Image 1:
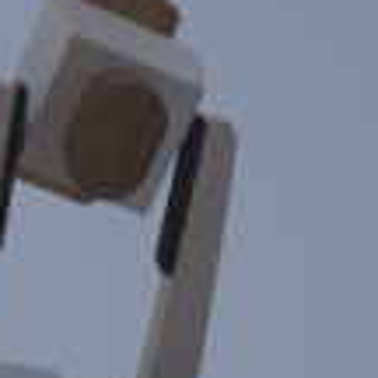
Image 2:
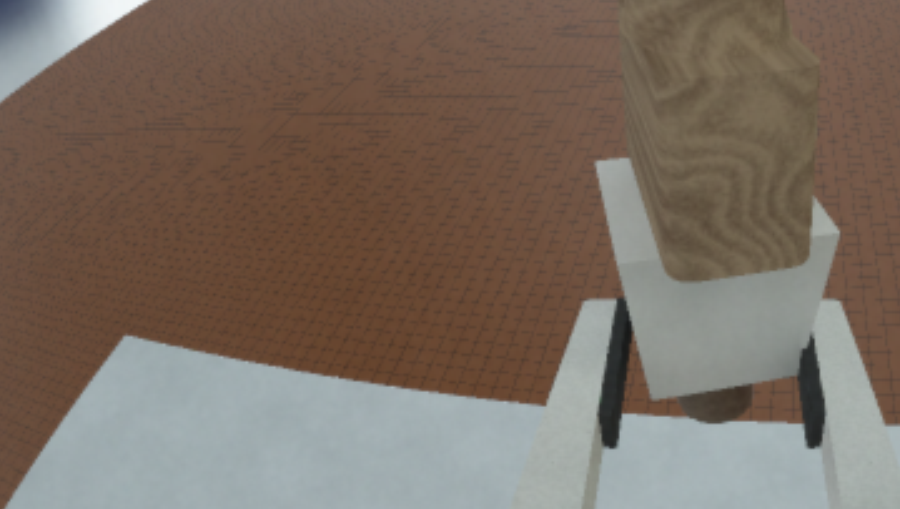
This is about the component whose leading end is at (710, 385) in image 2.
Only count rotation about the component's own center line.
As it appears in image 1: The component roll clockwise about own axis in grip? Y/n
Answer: yes
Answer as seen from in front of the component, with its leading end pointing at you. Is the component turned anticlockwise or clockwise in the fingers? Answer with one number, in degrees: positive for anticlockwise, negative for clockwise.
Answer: -13
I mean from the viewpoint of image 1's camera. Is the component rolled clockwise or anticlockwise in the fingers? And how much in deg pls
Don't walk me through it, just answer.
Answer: 13° clockwise
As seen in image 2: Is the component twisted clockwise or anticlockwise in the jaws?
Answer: anticlockwise
